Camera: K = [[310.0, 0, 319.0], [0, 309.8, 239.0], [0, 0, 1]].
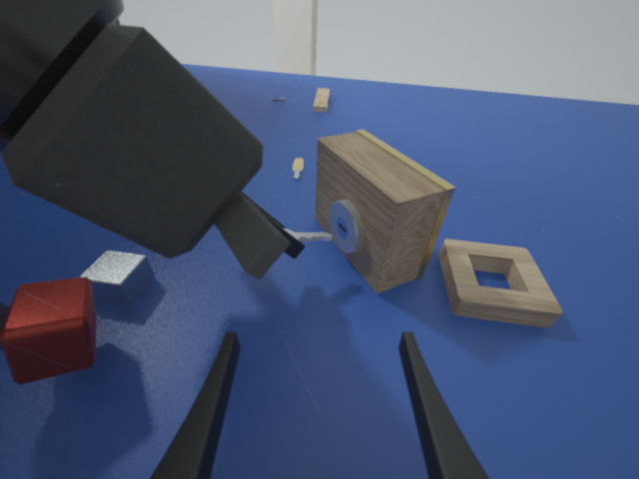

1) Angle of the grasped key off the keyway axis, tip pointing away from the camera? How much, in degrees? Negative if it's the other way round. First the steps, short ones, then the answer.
Tip at [331, 237]
20 mm back along its center line: [298, 237]
If it were straight, that would be at [297, 246]
The difference has a component of 1.6 px toward the camera
At about 0.58 px/mm, that's 1.6 / 0.58 = 2.8 mm
Its tail end leans asin(2.8 / 20) = 8° that way, so its tip points away from the camera
Answer: 8
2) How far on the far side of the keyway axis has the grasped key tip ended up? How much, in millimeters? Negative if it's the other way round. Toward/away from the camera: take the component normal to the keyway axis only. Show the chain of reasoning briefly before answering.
Tip at [331, 237], keyway at [342, 227]
Gap along the axis ≈ 9.2 mm
Pushed straight in, it lands at [345, 232]
Its miss has a component of 1.7 px toward the camera
Scale that way ≈ 0.79 px/mm
Offset = 1.7 / 0.79 = 2.2 mm
Answer: -2.2
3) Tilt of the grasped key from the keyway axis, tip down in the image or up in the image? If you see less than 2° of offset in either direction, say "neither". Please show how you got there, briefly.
Tip at [331, 237]
20 mm back along its center line: [298, 237]
If it were straight, that would be at [297, 246]
The difference has a component of 8.8 px up in the image
At about 1.9 px/mm, that's 8.8 / 1.9 = 4.6 mm
Its tail end leans asin(4.6 / 20) = 13° that way, so its tip points down in the image
Answer: down
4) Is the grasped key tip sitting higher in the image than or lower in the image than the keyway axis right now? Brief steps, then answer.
Tip at [331, 237], keyway at [342, 227]
Gap along the axis ≈ 9.2 mm
Pushed straight in, it lands at [345, 232]
Its miss has a component of 5.6 px down in the image
Scale that way ≈ 1.76 px/mm
Offset = 5.6 / 1.76 = 3.2 mm
Answer: lower
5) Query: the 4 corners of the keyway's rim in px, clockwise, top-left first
[339, 222], [346, 229], [345, 233], [338, 225]
